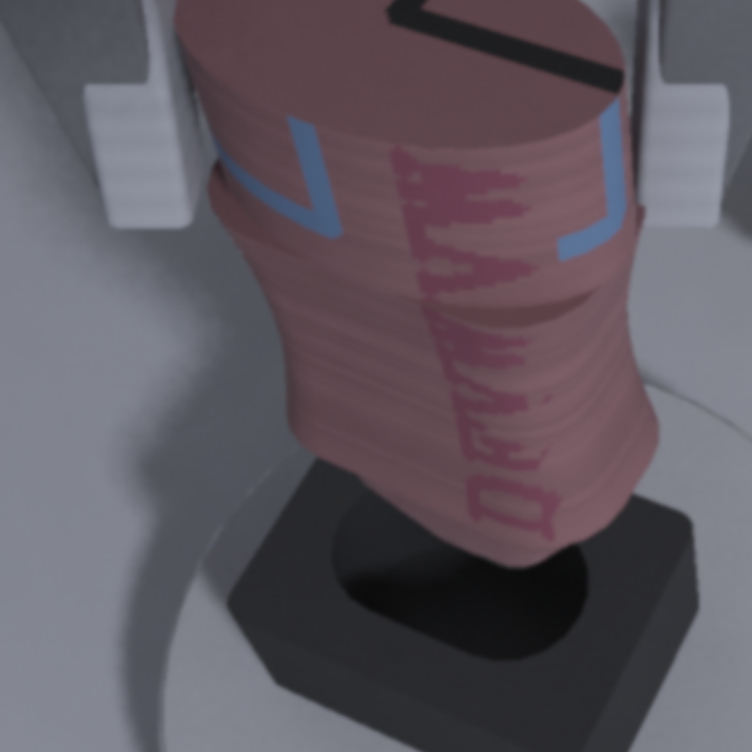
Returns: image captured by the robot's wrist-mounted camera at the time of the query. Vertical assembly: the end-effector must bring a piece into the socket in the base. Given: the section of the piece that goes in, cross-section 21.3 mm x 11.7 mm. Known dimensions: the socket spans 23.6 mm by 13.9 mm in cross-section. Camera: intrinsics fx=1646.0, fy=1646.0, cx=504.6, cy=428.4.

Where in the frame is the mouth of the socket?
(458, 564)
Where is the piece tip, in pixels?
(491, 523)
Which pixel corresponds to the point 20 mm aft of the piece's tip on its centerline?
(458, 366)
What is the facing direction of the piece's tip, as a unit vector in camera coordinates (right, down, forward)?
[0.11, 0.60, 0.80]
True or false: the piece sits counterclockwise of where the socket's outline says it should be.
False.
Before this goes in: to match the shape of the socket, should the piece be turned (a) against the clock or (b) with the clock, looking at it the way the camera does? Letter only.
a
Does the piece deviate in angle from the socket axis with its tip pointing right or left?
left
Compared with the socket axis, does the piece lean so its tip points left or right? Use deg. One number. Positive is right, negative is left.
-3
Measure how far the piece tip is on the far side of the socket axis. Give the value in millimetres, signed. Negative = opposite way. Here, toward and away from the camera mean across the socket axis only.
-3.4
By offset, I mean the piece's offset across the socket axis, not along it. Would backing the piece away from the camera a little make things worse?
No
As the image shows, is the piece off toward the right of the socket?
Yes
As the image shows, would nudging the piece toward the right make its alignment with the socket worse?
Yes
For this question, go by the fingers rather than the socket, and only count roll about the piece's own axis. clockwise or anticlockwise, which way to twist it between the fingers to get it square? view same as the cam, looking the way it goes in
anticlockwise
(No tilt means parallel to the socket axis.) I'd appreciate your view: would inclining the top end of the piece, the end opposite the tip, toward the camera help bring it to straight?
Yes
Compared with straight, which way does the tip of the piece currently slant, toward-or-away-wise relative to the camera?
Toward the camera
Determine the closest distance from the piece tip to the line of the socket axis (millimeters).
5.0 mm
